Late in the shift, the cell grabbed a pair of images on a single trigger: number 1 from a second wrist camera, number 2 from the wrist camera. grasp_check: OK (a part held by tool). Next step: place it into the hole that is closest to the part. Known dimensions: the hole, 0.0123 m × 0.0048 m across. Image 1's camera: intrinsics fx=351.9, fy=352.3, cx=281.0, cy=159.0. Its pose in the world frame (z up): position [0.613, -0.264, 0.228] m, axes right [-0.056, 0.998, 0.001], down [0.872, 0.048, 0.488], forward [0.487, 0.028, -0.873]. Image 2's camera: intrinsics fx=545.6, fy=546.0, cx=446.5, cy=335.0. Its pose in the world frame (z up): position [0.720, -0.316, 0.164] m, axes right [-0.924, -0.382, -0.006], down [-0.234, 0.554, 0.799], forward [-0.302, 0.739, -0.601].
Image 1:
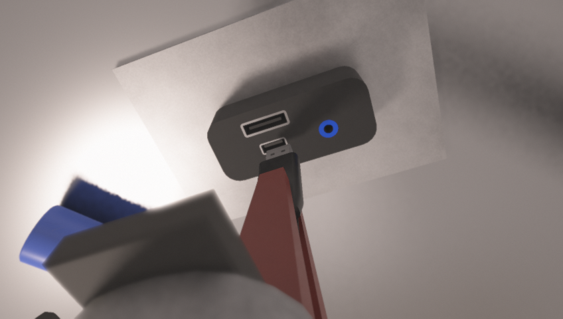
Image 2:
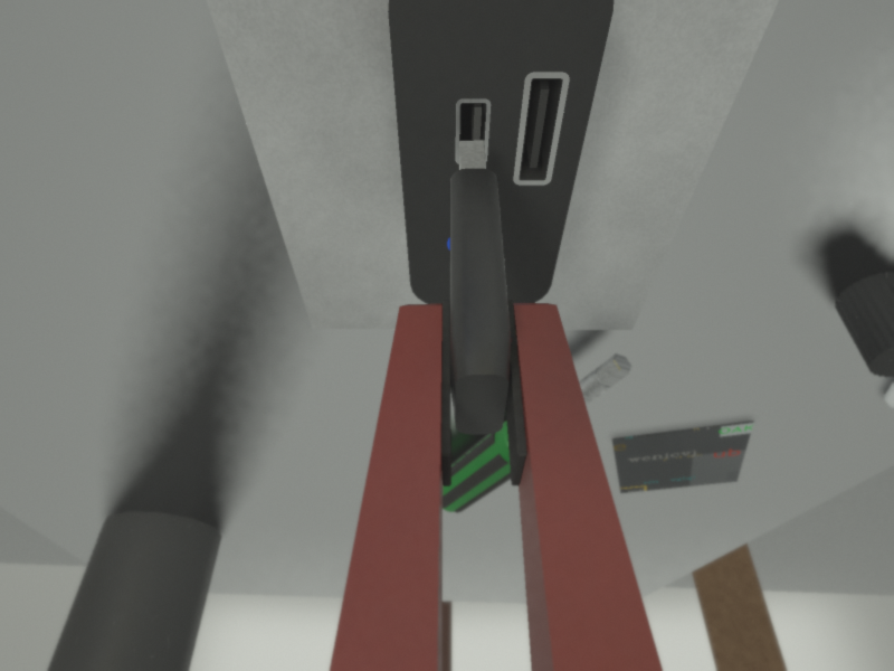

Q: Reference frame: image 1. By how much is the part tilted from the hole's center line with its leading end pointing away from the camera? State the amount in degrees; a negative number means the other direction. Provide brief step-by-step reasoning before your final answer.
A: If it were straight, the part would be seen about 28° from end-on
It's seen about 28° from end-on
Its back end leans 28 - 28 = 0°
Answer: 0
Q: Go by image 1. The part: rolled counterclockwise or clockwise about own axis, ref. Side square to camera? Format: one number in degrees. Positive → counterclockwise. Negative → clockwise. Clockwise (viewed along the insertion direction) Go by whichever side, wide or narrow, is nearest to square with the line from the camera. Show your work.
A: Across its leading end, its midline runs from (267, 154) to (291, 147)
Square to the camera, that would run from (267, 150) to (291, 151)
So it's rolled about 21° counterclockwise
Answer: 21
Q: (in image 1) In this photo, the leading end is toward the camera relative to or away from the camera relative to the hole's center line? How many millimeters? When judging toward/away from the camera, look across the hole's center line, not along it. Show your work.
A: Image 1: leading end at (279, 151), hole at (273, 146)
Image 2: leading end at (471, 168), hole at (472, 133)
Let g be the gap along the axis, d the offset away from image 1's camera, and s the offset to the right in image 1
s ≈ 2.8 mm
In image 1 it looks 2.3 mm out along the axis: 0.45 g + 0.89 d - 0.02 s = 2.3
In image 2 it looks 6.1 mm out along the axis: 0.54 g - 0.35 d + 0.76 s = 6.1
Solving: g = 6.8 mm, d = -0.8 mm
Answer: Toward, 0.8 mm
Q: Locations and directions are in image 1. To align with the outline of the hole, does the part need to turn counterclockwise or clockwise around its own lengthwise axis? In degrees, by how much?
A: Clockwise, 1°
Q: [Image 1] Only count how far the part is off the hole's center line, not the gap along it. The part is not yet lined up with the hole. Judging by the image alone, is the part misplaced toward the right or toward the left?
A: Toward the right
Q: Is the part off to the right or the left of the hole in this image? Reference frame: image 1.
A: The right
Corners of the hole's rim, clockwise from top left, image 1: (260, 145), (283, 138), (287, 146), (264, 153)
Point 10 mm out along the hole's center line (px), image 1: (273, 155)
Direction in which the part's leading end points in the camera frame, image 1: [0.00, -0.49, 0.87]
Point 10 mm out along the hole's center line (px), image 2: (473, 165)
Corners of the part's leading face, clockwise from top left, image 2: (459, 139), (484, 139), (482, 194), (458, 194)
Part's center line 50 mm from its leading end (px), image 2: (480, 404)
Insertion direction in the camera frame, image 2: [0.01, -0.80, 0.60]
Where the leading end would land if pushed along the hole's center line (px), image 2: (470, 147)
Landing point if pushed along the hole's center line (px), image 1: (279, 144)
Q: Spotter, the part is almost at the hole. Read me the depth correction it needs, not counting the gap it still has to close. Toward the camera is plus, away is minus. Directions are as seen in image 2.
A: +2.9 mm
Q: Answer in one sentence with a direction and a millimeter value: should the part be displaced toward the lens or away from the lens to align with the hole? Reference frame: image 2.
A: It should be displaced 2.9 mm toward the lens.
